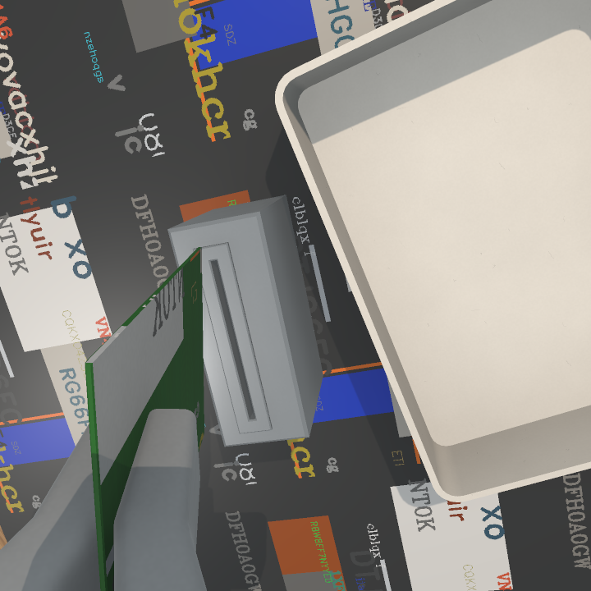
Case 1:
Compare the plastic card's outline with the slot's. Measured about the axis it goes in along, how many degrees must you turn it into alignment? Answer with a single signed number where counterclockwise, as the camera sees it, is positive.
+13 degrees
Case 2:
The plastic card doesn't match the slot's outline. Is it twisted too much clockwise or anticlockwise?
clockwise
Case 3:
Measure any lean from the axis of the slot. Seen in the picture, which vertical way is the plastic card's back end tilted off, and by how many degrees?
Up, 2°
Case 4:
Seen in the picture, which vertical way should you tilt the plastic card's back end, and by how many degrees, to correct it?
Down, 2°
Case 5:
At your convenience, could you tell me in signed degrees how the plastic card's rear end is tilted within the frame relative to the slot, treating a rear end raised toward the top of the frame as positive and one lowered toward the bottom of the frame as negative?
+2°
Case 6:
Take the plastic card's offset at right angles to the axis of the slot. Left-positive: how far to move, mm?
-2.6 mm
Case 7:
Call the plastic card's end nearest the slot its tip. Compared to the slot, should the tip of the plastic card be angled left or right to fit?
Right.
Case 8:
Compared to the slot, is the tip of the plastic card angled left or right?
Left.
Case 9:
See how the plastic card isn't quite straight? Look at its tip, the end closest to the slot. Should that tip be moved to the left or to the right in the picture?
Right
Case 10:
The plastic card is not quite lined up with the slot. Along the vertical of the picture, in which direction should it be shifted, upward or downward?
Downward
